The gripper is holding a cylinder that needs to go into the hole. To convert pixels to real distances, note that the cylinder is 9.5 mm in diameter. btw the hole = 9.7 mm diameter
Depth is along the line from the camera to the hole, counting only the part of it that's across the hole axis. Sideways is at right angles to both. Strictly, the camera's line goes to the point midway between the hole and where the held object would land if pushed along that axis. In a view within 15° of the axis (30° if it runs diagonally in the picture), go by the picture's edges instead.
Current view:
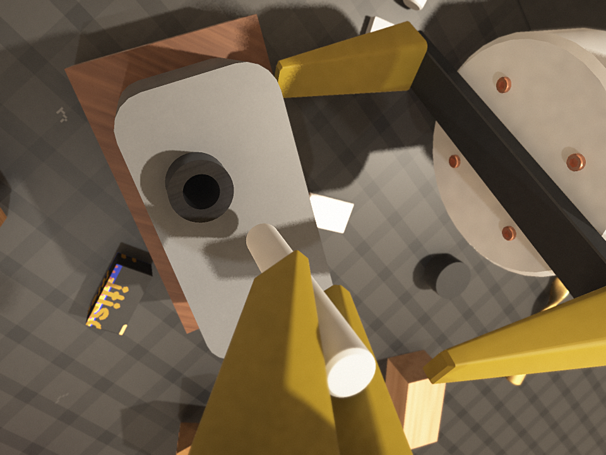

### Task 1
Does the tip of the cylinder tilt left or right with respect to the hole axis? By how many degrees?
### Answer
right, 0.6 degrees
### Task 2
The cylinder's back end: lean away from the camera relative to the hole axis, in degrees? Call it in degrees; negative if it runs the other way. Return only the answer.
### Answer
-1.3
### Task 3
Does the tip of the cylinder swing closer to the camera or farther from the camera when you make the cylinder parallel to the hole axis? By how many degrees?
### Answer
closer, 1.3 degrees
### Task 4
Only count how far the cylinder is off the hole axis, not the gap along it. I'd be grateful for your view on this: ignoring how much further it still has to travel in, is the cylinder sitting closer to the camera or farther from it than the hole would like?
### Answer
farther
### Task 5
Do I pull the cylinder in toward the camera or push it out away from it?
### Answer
Pull it in toward the camera, 19.6 mm.
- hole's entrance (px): [201, 192]
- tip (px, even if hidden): [262, 238]
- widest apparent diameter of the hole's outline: 37 px
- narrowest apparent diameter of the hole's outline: 35 px
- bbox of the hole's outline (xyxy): [182, 174, 219, 209]
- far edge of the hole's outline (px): [210, 206]
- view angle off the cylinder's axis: 25.3 degrees
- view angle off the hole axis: 18.1 degrees
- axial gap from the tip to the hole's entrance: 2.8 mm
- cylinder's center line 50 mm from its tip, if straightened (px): [329, 338]
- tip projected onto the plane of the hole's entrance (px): [259, 234]
